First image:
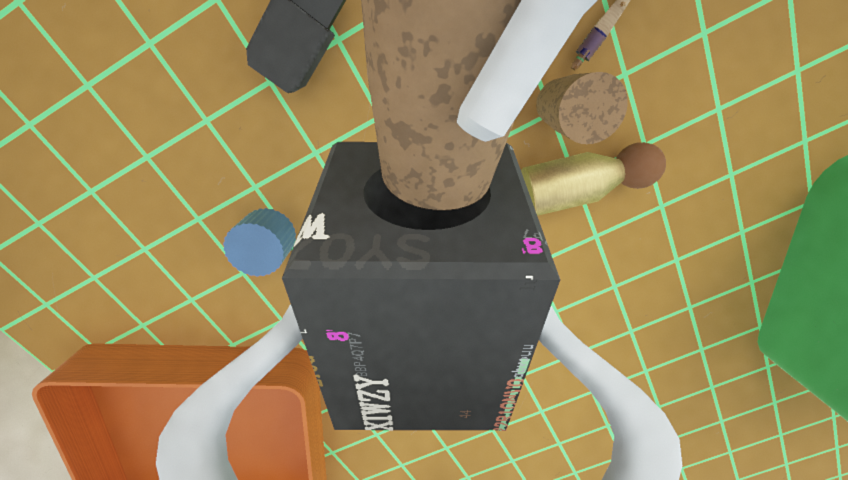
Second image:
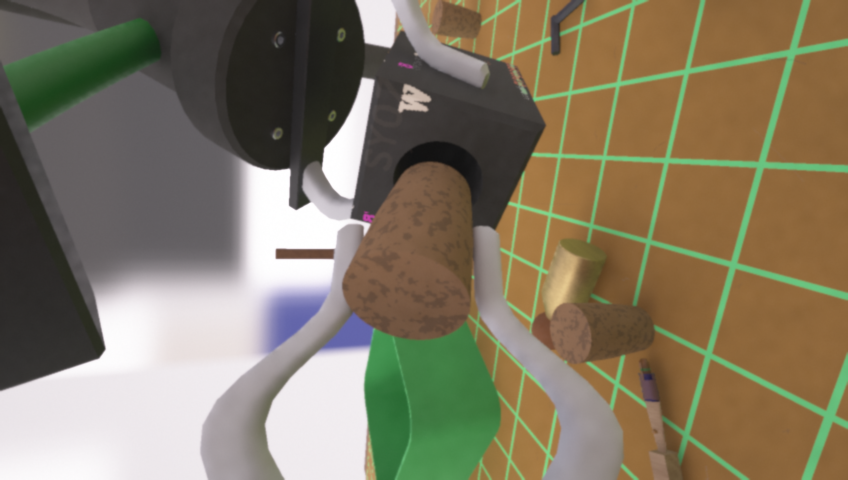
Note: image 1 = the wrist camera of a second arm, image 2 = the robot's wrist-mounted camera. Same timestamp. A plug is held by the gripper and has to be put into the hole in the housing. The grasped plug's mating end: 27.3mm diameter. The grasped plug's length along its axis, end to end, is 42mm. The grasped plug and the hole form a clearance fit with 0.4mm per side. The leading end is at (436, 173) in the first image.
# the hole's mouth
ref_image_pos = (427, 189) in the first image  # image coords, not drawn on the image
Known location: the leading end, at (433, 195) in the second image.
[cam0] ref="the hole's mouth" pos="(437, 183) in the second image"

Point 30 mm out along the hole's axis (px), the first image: (429, 41)
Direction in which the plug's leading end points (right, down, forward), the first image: [-0.07, 0.68, 0.73]
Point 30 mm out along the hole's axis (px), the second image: (433, 244)
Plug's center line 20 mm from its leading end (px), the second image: (422, 237)
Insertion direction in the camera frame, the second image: [0.06, -0.62, 0.78]
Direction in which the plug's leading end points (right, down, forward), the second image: [0.17, -0.64, 0.75]
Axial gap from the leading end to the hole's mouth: 4.6 mm
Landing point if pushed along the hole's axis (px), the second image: (433, 187)
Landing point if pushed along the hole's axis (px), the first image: (435, 191)

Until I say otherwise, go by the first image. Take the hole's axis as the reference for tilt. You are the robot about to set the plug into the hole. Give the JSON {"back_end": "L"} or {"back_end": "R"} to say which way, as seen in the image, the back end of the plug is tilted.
{"back_end": "R"}

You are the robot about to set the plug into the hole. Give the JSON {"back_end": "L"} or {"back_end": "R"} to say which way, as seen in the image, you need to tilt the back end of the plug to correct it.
{"back_end": "L"}

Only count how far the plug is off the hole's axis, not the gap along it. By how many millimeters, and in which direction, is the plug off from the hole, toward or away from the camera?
0.7 mm toward the camera

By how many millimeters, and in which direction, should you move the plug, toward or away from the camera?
0.7 mm away from the camera

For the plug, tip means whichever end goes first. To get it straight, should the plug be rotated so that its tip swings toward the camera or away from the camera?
Toward the camera

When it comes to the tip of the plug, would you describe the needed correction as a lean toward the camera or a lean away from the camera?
Toward

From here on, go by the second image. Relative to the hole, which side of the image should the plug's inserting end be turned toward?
Left

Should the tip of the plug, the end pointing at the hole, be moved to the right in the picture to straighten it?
No
